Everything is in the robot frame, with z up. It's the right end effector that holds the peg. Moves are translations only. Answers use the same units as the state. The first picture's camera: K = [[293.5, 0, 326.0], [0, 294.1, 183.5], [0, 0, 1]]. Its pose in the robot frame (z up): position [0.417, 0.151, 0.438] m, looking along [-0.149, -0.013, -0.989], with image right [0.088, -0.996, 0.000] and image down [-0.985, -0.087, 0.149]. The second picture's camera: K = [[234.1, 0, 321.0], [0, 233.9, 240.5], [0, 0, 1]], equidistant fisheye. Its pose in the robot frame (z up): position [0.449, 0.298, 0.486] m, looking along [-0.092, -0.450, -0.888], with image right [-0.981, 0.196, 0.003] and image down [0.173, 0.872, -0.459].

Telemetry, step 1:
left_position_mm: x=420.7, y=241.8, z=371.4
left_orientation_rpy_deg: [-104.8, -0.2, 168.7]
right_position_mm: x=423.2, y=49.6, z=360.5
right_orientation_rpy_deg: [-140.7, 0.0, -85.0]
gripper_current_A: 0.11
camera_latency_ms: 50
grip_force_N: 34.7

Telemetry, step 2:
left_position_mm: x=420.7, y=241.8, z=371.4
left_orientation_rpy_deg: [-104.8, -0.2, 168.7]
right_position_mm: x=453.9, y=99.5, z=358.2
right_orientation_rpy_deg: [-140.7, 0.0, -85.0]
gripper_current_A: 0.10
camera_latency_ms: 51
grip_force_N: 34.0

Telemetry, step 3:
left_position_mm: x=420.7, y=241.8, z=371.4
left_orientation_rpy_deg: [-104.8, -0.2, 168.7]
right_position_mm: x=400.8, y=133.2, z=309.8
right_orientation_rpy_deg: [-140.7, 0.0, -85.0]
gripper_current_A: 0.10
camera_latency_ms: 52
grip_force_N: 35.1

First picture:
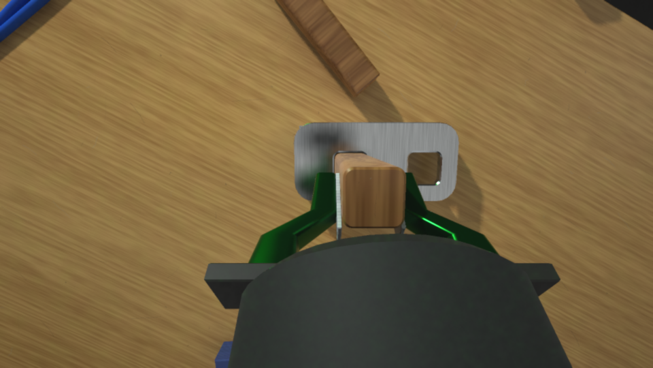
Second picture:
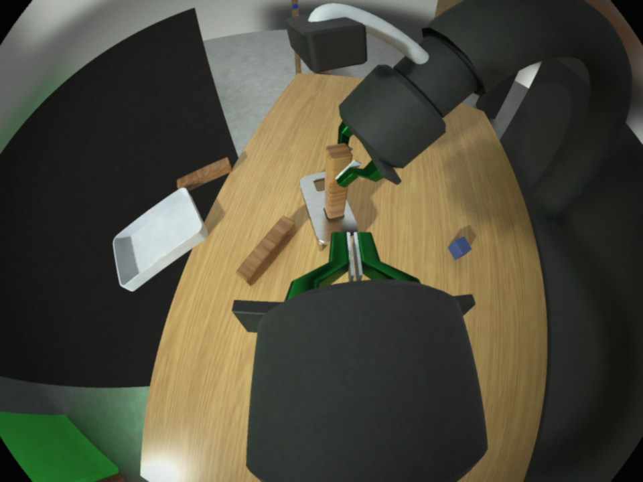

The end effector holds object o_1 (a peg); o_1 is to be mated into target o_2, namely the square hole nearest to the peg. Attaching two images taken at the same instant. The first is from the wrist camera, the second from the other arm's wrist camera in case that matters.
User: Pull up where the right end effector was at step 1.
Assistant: x=423.2, y=49.6, z=360.5
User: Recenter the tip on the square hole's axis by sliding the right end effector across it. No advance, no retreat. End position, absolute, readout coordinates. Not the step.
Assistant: x=400.9, y=133.1, z=309.8
